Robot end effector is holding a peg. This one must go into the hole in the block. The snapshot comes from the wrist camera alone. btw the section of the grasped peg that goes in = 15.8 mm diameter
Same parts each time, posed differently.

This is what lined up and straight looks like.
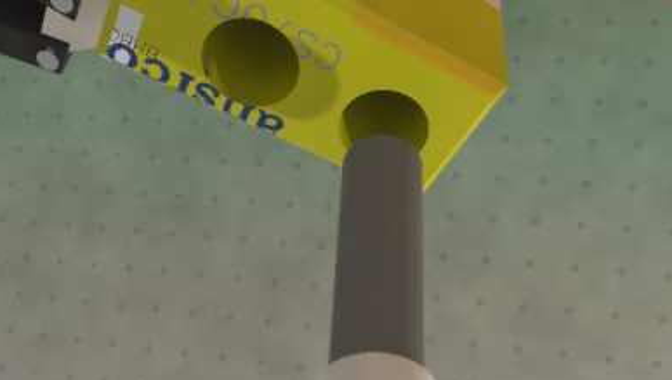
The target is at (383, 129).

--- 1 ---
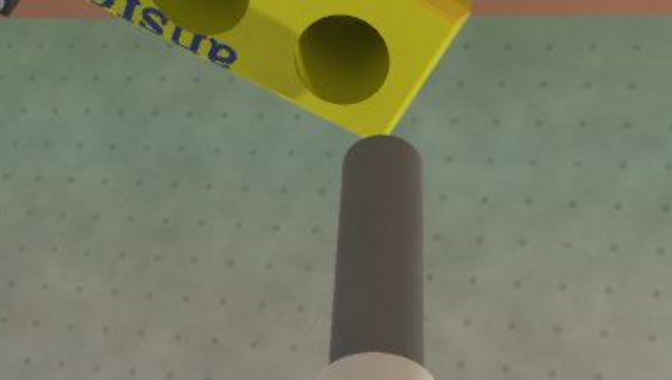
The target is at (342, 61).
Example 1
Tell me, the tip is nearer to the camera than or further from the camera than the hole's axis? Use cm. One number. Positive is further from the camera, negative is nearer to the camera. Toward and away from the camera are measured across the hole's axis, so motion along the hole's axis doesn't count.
+1.3

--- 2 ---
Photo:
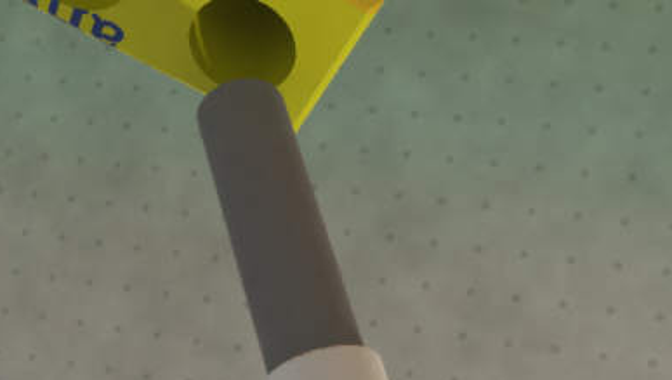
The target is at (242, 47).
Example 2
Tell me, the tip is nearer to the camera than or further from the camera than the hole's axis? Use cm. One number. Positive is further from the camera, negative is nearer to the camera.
+0.7
